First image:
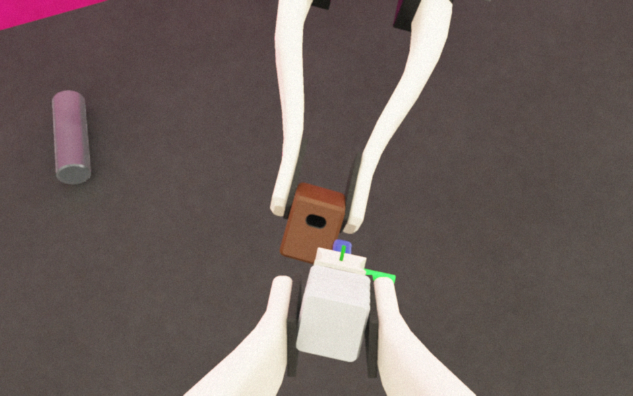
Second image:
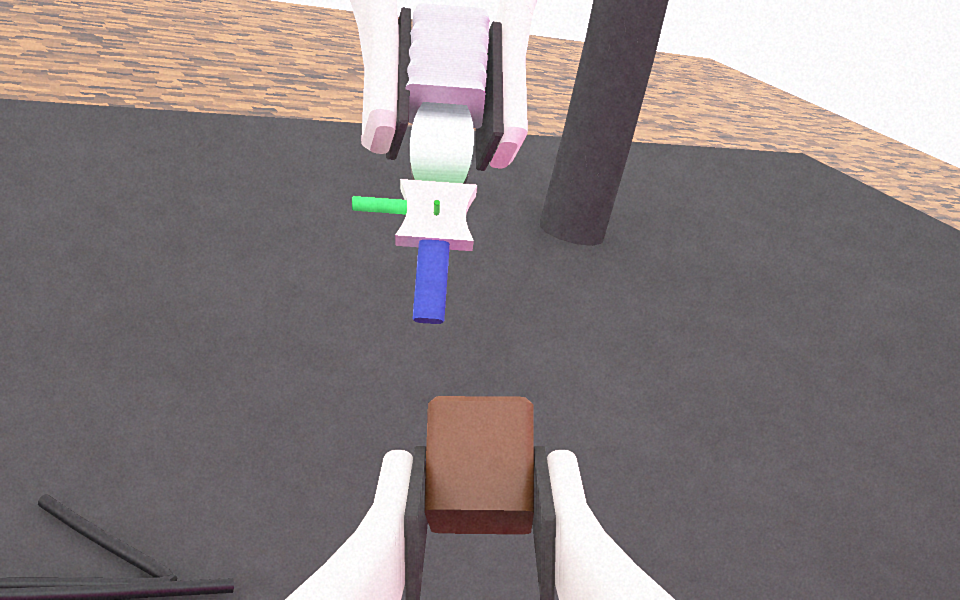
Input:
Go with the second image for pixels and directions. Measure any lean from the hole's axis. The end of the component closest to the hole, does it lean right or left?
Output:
It leans left.
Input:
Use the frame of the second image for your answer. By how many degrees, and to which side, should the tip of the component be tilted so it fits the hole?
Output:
2° to the right
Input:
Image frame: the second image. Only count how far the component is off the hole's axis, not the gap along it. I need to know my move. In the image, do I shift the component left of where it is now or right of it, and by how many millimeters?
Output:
Right of it, 8.6 mm
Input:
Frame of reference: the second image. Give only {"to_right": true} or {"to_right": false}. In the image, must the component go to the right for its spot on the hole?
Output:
{"to_right": true}
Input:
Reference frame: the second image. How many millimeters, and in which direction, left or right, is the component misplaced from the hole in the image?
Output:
8.6 mm, left
